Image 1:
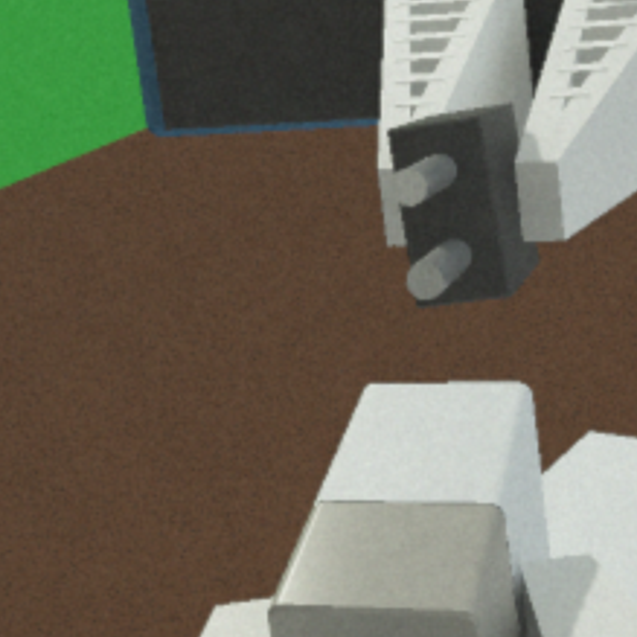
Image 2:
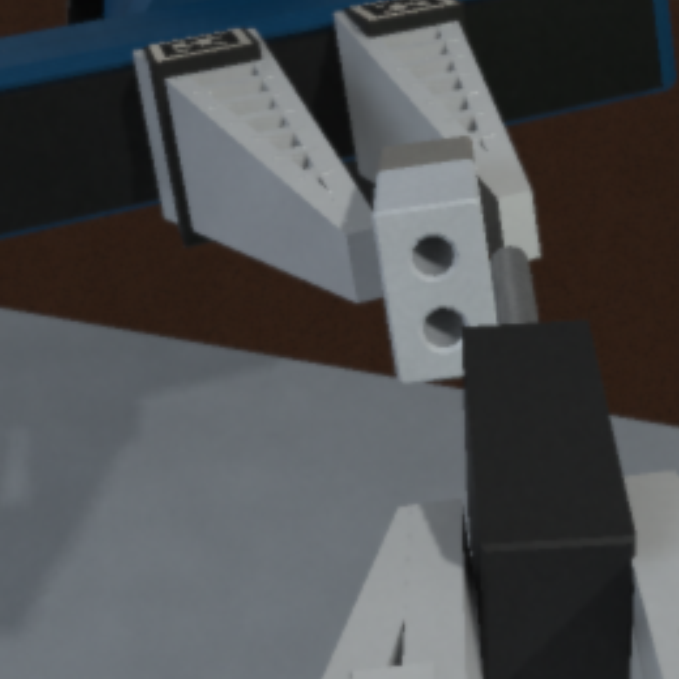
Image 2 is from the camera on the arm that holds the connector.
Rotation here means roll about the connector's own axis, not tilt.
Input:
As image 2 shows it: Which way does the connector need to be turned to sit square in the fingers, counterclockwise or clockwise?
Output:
counterclockwise
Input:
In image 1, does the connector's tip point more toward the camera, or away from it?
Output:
toward
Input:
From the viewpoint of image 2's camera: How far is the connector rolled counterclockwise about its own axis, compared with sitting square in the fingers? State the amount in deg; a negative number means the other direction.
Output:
-5.8
